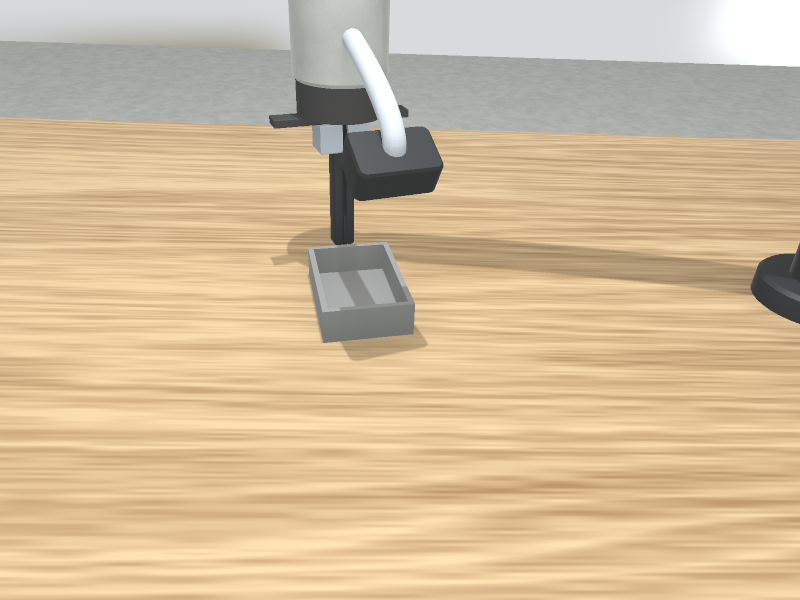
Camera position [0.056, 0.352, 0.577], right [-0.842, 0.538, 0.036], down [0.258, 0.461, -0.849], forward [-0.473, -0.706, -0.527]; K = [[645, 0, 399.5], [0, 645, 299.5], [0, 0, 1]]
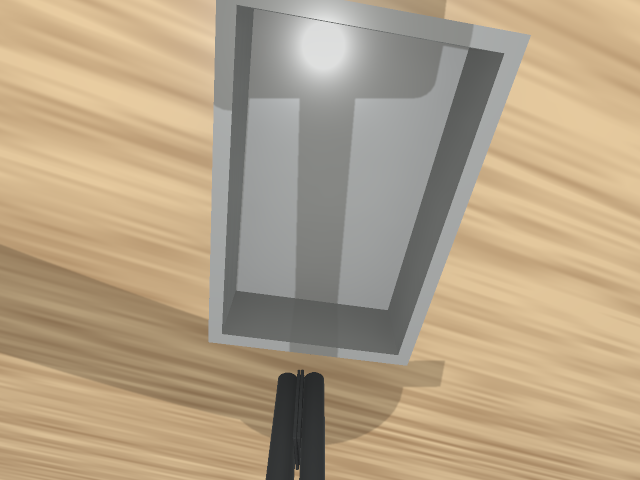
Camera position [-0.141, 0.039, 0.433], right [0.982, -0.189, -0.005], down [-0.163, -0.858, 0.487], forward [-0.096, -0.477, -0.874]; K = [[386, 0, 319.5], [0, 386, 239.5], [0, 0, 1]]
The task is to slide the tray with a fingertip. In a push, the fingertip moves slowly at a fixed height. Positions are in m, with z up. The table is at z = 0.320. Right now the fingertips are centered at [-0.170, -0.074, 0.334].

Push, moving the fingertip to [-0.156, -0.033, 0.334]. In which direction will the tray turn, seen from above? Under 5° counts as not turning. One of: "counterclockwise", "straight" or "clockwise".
straight

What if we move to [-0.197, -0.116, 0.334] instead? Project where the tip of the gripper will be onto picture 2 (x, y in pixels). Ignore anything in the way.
[259, 459]
